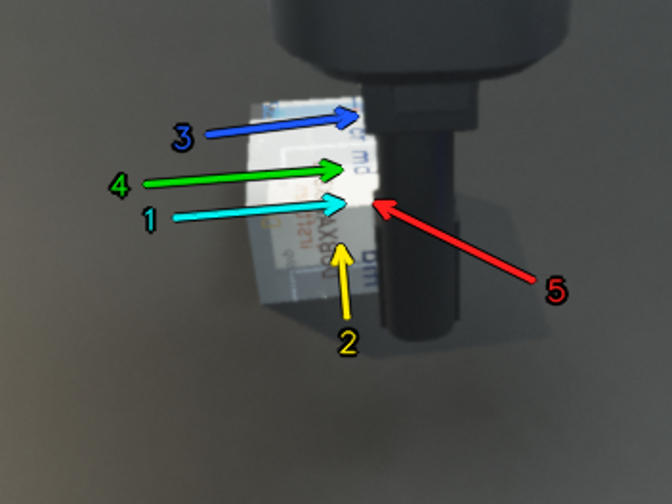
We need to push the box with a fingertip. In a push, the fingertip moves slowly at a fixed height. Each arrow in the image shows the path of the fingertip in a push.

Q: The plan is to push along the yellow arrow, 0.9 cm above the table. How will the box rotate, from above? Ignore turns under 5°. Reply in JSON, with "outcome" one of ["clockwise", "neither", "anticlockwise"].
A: {"outcome": "neither"}
